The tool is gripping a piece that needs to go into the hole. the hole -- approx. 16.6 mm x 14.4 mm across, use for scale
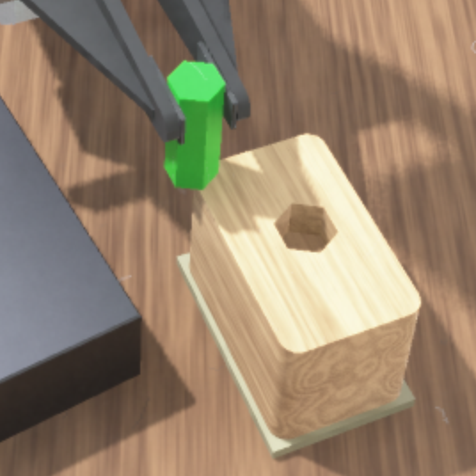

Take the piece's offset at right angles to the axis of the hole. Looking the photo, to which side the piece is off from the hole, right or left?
Left
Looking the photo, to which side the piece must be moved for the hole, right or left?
Right
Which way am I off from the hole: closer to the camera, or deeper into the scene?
Deeper into the scene.
